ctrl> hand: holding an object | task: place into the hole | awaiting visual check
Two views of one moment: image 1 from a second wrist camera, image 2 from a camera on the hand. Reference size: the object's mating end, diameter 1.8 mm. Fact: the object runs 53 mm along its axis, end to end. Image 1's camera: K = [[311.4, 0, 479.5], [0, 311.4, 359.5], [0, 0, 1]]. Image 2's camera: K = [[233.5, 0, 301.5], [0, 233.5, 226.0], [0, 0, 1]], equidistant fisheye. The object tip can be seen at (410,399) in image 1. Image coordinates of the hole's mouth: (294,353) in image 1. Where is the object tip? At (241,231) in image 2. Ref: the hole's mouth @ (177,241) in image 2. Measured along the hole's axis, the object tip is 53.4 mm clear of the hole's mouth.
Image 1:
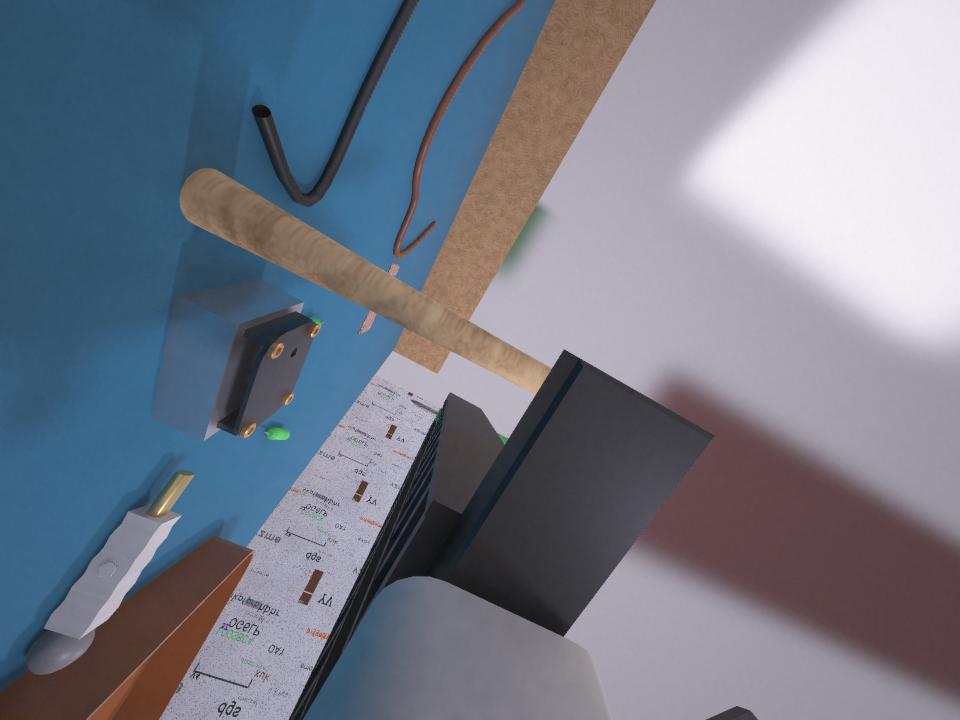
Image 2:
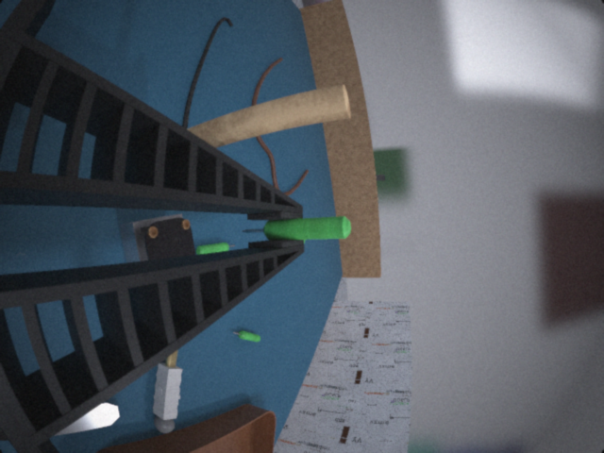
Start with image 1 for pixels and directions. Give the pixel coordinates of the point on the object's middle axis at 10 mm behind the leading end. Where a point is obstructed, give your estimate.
(429,409)
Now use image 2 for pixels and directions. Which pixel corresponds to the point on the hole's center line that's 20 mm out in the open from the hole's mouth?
(198,241)
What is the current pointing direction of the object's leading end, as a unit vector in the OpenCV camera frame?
[-0.93, 0.04, 0.37]
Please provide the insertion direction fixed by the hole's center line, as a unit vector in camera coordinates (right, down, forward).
[-0.93, 0.04, 0.36]
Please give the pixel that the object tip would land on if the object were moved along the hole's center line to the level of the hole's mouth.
(175,233)
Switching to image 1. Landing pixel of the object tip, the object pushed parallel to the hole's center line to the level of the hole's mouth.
(297,343)
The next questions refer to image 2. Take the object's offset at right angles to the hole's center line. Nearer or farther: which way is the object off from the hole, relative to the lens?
Nearer
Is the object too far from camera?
No
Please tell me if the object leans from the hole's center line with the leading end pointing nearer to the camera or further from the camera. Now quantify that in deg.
1° further
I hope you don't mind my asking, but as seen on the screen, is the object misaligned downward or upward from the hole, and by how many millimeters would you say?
Upward, 4.8 mm
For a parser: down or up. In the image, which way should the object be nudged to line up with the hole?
down
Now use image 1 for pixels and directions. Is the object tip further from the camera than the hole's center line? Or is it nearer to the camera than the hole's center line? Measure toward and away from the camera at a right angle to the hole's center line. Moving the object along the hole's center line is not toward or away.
Nearer
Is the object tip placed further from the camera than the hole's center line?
No
